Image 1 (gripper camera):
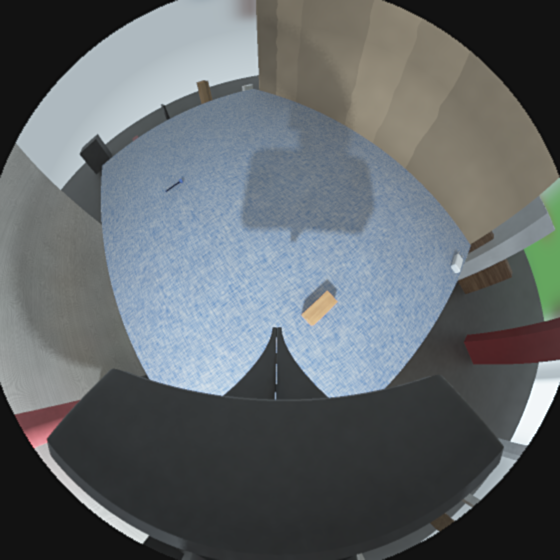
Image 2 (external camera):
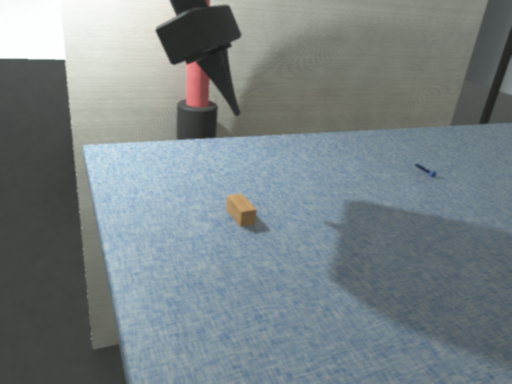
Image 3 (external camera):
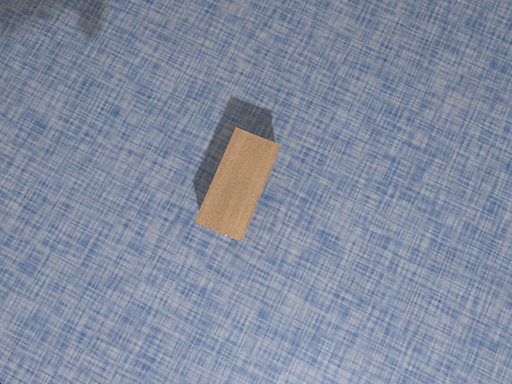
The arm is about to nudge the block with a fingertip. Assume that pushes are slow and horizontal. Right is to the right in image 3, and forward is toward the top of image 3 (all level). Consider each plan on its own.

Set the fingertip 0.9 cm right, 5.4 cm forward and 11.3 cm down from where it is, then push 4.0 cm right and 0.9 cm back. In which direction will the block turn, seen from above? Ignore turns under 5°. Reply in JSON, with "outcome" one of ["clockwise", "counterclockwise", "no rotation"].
{"outcome": "counterclockwise"}

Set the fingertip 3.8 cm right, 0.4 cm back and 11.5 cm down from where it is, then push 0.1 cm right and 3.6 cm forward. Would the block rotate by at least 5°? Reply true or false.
false

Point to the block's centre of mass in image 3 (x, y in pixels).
(238, 186)

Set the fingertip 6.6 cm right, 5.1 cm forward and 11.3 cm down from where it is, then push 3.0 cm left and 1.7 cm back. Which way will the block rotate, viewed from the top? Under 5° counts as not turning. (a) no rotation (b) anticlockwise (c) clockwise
c

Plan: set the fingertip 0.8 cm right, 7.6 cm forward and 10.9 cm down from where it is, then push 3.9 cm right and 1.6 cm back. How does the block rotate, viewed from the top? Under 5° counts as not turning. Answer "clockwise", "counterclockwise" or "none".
clockwise

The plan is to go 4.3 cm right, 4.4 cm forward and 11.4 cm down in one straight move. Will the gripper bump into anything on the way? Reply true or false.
true

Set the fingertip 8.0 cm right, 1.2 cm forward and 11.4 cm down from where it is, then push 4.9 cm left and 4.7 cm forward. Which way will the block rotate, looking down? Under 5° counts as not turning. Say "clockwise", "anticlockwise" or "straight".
clockwise

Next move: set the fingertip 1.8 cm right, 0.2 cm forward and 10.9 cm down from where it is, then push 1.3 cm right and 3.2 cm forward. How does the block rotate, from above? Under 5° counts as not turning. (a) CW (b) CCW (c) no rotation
c

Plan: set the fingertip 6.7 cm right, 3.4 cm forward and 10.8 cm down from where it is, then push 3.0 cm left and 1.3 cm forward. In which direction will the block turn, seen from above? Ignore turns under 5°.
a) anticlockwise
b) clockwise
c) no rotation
b

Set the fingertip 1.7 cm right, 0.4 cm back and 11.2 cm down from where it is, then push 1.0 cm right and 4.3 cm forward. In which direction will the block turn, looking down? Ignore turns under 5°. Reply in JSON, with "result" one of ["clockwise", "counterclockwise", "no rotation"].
{"result": "clockwise"}

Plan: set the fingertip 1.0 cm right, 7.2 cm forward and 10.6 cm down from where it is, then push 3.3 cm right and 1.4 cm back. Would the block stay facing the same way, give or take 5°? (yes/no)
no

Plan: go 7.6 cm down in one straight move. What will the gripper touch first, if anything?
Nothing

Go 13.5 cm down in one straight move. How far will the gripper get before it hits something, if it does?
About 11.9 cm
